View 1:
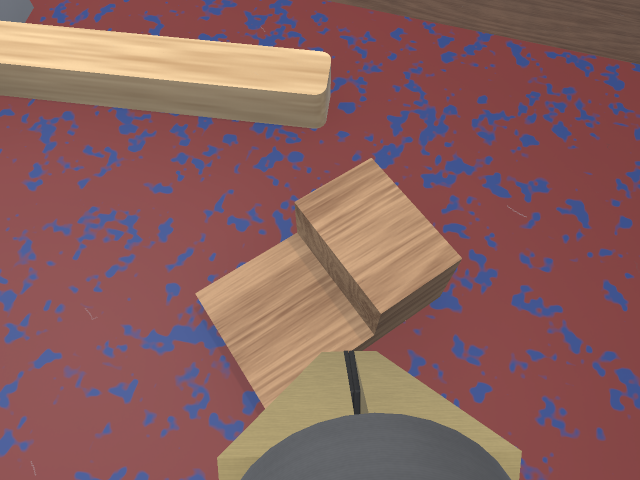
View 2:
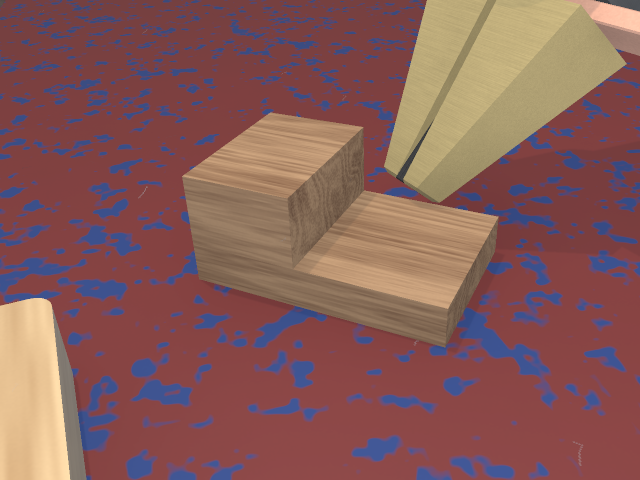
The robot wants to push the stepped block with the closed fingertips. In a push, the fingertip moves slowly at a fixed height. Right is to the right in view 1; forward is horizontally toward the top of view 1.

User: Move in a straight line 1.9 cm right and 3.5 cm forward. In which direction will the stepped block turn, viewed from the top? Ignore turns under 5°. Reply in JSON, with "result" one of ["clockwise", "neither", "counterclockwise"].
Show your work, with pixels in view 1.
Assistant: The push goes from (348, 366) to (396, 272).
In view 1, it goes mostly up.
The center of mass is at (342, 274).
The push's line passes right of the center of mass.
Pushing up, right of the center of mass, turns it counterclockwise.
Answer: {"result": "counterclockwise"}
